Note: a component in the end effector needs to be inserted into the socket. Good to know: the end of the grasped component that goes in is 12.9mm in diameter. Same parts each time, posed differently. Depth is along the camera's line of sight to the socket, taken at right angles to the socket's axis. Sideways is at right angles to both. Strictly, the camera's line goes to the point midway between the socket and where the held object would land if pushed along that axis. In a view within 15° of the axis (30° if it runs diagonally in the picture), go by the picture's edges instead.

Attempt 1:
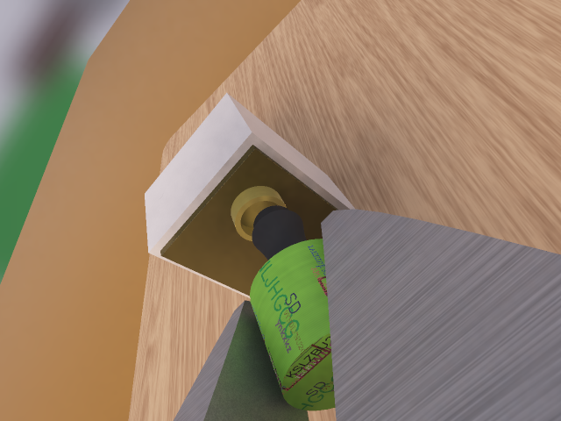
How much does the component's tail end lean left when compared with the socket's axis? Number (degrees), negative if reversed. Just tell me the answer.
0
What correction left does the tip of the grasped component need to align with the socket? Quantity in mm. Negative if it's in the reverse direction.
3
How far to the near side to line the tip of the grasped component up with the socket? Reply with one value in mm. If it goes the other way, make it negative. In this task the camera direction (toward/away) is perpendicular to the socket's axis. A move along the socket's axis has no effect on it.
-3
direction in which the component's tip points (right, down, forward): [-0.31, -0.55, 0.77]

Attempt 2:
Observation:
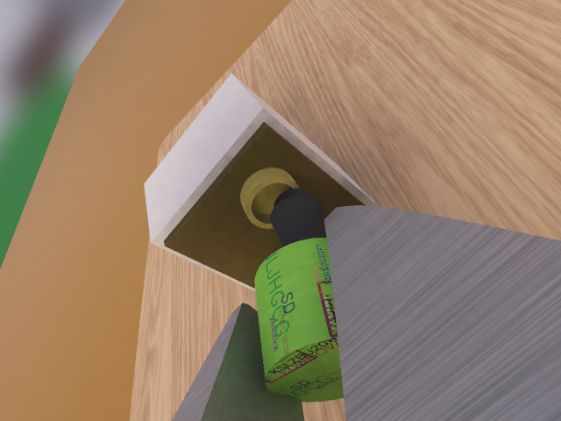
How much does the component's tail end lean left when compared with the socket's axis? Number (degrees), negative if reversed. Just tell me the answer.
14
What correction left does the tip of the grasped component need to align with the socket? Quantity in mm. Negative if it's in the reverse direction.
5
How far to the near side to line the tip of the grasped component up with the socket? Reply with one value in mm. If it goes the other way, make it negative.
3
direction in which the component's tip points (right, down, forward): [-0.13, -0.68, 0.72]

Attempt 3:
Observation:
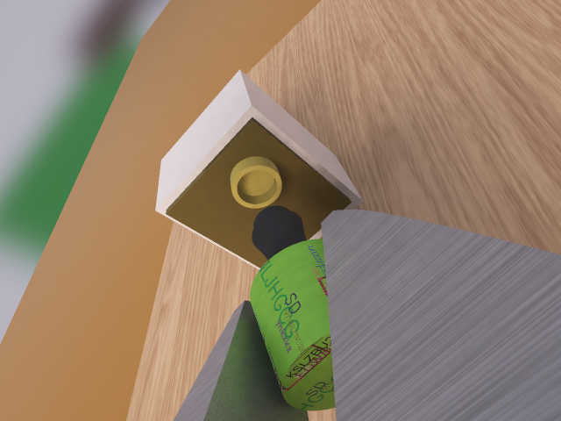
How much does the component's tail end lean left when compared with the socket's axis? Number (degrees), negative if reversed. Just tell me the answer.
-8
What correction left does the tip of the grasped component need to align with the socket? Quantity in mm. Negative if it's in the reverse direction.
2
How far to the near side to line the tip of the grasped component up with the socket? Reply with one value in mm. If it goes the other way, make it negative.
-1
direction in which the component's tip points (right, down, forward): [-0.31, -0.55, 0.77]

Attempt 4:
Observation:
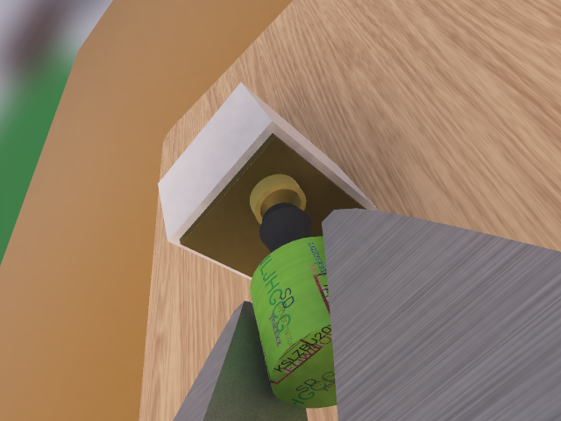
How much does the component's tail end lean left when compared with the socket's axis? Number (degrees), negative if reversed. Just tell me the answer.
5
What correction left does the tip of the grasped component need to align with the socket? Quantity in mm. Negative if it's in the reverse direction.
-2
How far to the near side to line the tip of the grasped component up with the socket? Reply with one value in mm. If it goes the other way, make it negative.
-3
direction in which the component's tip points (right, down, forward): [-0.22, -0.56, 0.80]

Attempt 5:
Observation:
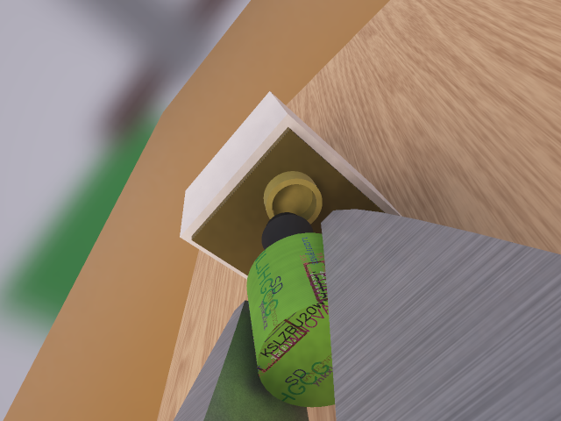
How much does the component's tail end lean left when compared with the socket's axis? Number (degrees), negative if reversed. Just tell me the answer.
0
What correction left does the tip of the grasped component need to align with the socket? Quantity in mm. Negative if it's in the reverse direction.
-6
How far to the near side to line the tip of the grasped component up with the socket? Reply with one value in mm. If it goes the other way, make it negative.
5
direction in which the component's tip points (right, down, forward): [-0.16, -0.45, 0.88]

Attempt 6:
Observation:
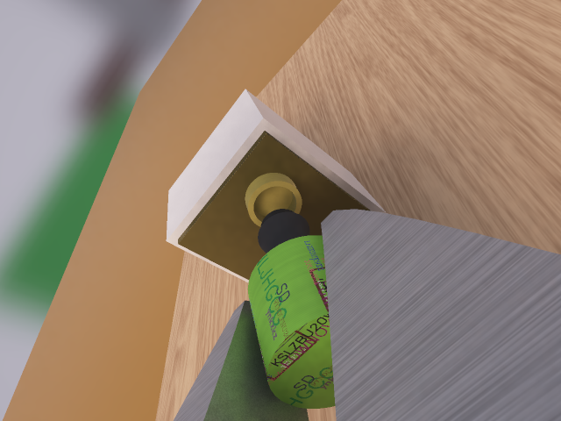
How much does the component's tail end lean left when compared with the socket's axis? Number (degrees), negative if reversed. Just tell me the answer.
0
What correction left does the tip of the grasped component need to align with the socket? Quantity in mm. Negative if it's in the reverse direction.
-1
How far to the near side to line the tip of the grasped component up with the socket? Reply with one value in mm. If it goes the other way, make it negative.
2
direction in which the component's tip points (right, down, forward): [-0.22, -0.50, 0.84]

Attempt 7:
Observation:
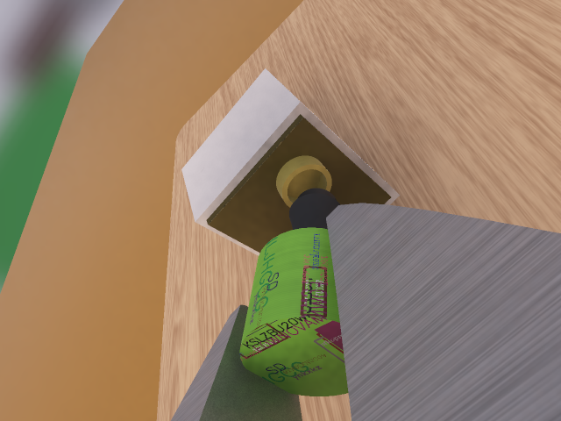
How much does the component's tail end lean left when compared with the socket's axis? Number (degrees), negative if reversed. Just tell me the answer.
22
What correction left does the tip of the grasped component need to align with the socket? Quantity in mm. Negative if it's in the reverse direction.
-1
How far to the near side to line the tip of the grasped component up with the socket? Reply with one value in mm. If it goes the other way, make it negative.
-4
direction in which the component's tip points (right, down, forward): [0.10, -0.62, 0.77]

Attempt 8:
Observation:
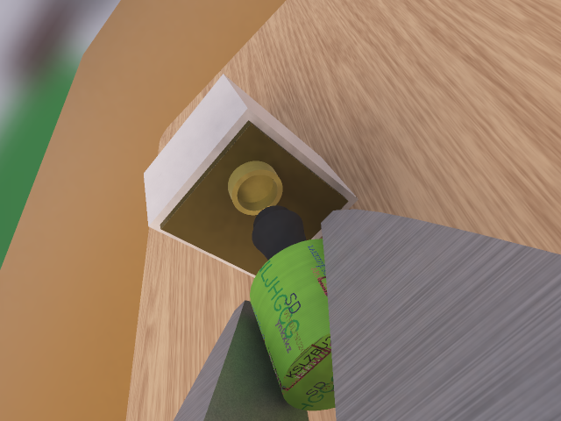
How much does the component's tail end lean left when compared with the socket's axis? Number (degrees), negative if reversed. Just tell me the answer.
0
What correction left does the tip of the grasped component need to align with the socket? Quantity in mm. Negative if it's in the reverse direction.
0
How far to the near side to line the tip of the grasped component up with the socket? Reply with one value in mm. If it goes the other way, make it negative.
0
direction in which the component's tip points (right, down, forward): [-0.31, -0.55, 0.77]
